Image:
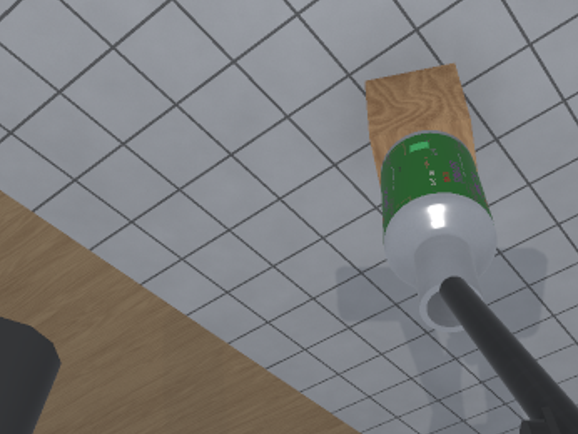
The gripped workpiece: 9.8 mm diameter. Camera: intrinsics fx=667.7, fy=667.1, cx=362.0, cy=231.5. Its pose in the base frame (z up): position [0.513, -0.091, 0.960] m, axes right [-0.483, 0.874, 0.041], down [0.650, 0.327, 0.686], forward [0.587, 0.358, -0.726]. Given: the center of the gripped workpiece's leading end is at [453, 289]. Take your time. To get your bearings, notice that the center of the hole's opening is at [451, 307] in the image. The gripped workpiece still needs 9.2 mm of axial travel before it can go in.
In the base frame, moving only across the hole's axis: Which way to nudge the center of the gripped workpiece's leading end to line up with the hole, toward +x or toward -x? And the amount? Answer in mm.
+x, 12.0 mm

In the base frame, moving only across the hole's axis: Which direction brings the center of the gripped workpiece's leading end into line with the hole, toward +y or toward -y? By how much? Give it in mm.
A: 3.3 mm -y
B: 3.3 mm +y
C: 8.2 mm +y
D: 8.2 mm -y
C

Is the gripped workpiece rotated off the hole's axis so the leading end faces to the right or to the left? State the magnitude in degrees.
left, 11°

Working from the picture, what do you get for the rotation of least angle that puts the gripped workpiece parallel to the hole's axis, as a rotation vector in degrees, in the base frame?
[-2, 19, 2]

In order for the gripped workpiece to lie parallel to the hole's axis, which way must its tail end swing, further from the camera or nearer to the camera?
further

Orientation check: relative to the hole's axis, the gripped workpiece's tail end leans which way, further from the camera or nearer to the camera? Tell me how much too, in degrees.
nearer, 16°

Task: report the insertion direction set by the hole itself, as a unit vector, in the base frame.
[0.16, 0.13, -0.98]

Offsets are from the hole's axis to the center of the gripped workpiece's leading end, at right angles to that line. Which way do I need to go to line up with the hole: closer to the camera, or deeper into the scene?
Deeper into the scene.

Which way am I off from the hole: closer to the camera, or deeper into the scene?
Closer to the camera.

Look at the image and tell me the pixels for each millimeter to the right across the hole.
2.8

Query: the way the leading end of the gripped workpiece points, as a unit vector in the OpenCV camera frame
[-0.13, -0.24, 0.96]

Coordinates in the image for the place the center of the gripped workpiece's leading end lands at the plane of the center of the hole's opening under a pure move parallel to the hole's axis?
[450, 274]
